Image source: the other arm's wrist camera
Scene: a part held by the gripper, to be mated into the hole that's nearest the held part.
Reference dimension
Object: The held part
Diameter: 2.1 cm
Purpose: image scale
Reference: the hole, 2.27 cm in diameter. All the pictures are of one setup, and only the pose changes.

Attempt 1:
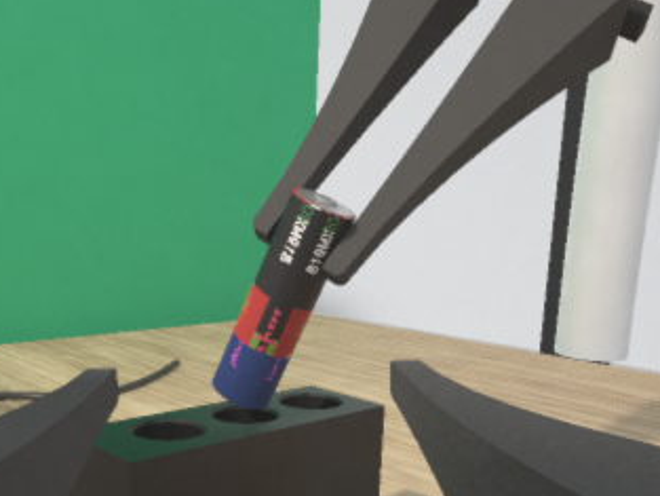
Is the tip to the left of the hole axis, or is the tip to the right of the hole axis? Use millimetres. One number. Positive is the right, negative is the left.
-1.7
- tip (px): (240, 392)
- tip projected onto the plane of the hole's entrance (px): (239, 416)
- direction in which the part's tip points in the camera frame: [-0.38, 0.83, 0.41]
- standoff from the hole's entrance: 8.4 mm

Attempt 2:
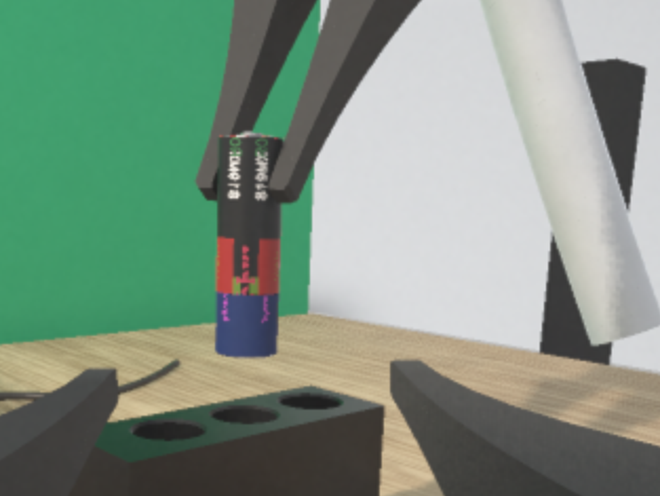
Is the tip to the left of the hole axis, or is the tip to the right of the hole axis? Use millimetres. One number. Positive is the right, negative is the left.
0.0
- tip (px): (246, 352)
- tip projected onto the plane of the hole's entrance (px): (244, 414)
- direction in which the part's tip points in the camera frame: [-0.03, 0.98, 0.22]
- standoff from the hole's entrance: 21.5 mm

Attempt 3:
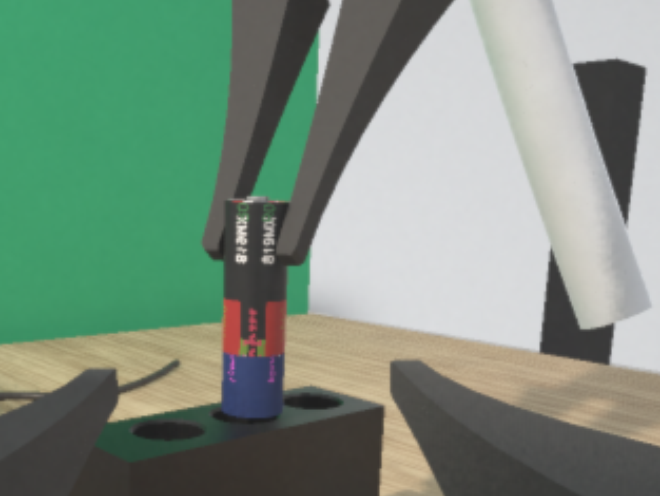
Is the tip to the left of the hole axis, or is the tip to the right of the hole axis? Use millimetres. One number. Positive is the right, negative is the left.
2.5
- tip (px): (252, 410)
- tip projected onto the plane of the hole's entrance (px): (252, 416)
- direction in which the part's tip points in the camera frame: [-0.03, 0.98, 0.22]
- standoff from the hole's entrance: 1.9 mm

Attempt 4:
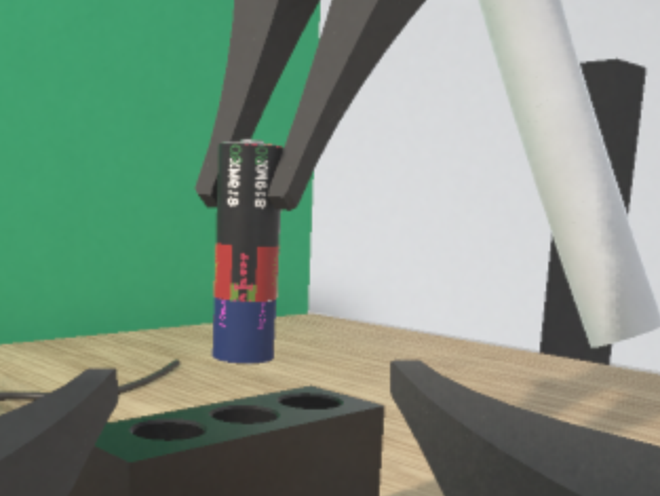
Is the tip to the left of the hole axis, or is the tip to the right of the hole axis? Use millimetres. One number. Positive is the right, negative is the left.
-1.1
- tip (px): (242, 357)
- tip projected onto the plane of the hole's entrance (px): (241, 412)
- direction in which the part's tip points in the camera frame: [-0.05, 0.97, 0.23]
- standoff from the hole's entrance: 19.3 mm
